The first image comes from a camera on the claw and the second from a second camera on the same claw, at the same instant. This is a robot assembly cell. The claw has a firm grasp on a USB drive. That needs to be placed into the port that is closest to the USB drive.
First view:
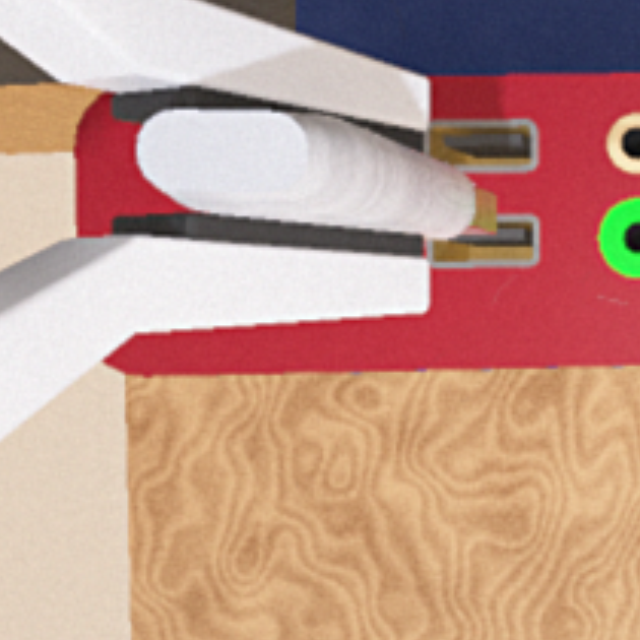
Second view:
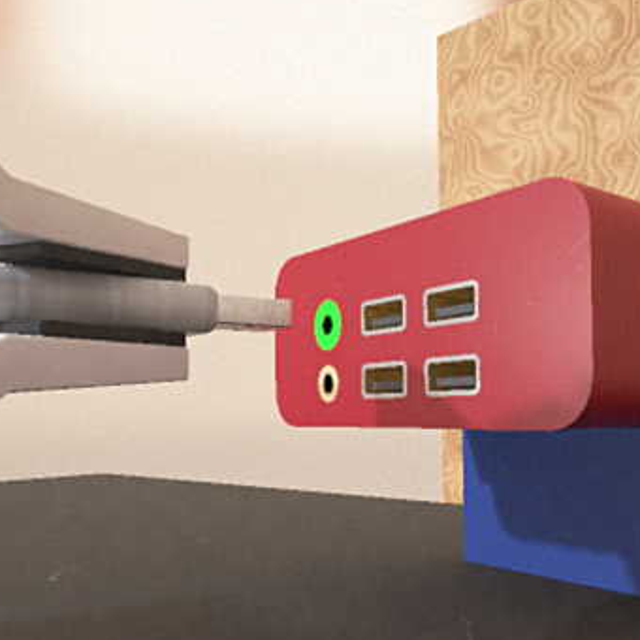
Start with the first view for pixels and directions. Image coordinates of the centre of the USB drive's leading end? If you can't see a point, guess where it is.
x=440, y=213
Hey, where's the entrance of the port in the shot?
x=482, y=241
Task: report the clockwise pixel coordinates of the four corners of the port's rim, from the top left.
x=431, y=222, x=533, y=220, x=534, y=260, x=432, y=262
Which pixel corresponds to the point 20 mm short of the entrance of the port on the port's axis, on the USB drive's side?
x=413, y=226
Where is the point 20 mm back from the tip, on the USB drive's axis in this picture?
x=366, y=192
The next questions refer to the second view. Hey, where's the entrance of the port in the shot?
x=382, y=315
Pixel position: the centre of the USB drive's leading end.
x=277, y=317
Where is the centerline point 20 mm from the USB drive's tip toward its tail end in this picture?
x=147, y=307
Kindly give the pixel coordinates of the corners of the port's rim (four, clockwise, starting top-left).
x=363, y=305, x=402, y=298, x=403, y=326, x=364, y=332
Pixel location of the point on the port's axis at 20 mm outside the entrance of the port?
x=280, y=306
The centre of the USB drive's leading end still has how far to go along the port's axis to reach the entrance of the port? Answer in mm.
19.3 mm
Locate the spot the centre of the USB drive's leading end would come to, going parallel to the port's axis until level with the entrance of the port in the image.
x=374, y=324
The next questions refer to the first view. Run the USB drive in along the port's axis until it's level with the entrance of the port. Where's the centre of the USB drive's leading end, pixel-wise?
x=503, y=229
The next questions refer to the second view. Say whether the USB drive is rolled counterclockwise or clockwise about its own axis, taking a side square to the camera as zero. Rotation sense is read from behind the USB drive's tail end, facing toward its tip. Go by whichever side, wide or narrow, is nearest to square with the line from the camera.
Counterclockwise
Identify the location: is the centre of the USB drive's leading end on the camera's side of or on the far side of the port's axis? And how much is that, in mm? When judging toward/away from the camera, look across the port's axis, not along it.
2.4 mm to the far side
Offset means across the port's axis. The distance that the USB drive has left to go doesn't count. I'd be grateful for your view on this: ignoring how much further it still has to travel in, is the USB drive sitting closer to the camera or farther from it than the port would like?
farther
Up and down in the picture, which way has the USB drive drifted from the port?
Down
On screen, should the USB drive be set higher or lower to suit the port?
higher
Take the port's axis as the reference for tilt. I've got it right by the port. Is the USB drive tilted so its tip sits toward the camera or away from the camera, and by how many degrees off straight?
Tip toward the camera, 4°
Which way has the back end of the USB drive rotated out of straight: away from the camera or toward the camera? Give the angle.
Away from the camera, 4°
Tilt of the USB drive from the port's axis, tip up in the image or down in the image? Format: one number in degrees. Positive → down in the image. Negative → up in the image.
0
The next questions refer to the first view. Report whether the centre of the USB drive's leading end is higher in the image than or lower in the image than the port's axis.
Higher
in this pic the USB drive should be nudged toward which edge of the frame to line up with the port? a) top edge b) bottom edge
b
